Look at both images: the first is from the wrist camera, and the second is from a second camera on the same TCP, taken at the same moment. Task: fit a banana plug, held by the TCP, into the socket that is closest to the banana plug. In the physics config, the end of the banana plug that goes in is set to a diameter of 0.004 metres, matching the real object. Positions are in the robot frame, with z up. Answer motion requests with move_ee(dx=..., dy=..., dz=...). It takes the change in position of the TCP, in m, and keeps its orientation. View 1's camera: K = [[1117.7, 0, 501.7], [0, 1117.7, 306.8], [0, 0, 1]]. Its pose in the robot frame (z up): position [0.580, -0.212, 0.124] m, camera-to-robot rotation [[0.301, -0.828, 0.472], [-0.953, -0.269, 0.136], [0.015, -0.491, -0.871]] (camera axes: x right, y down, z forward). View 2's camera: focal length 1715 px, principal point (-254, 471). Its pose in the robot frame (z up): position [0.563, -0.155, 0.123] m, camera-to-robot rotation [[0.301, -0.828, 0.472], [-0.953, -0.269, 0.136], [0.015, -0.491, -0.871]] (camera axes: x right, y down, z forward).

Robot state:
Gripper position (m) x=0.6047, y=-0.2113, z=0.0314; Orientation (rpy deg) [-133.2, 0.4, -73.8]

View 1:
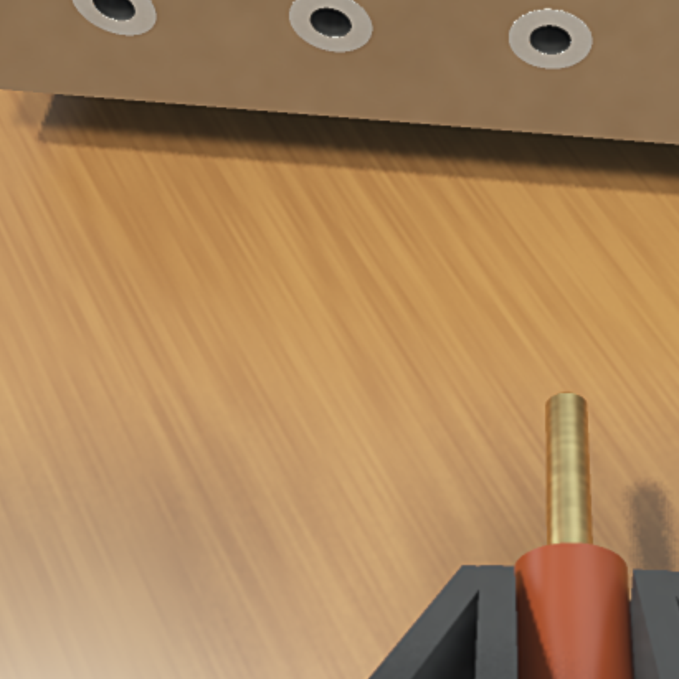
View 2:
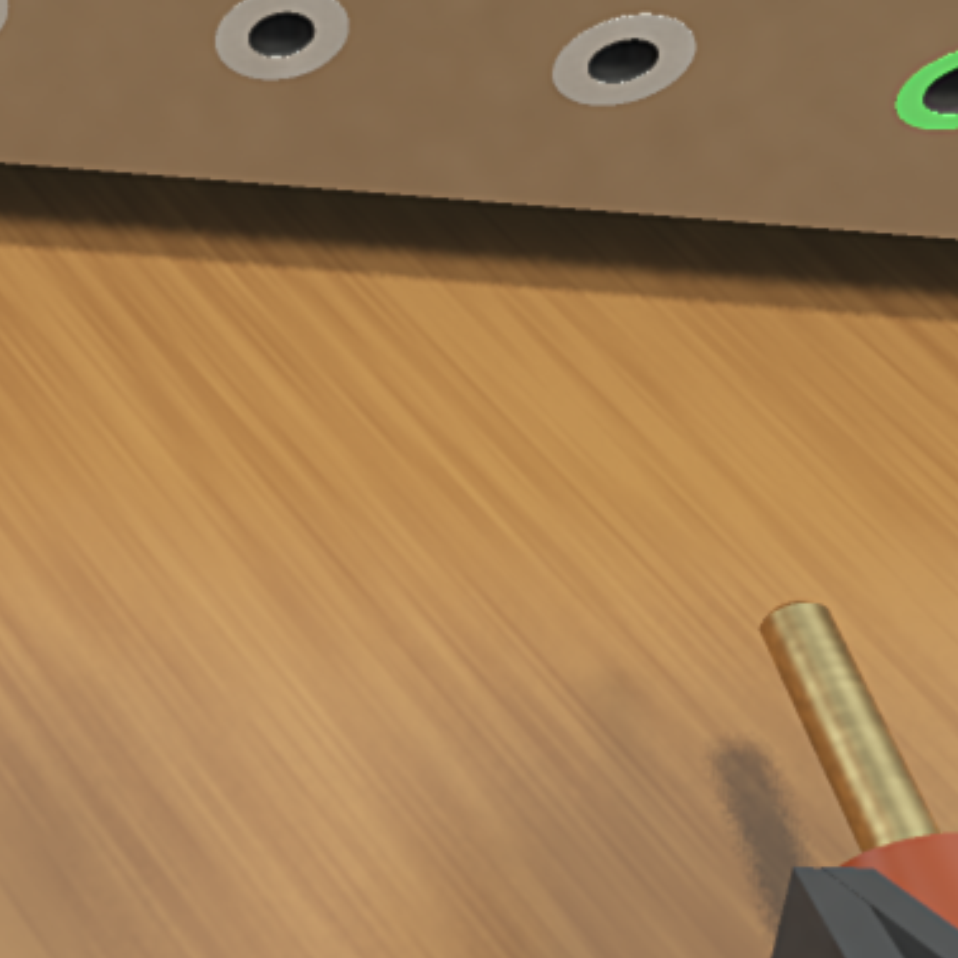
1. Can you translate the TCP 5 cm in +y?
move_ee(dx=0.0000, dy=0.0500, dz=0.0000)
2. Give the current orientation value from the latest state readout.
[-133.2, 0.4, -73.8]
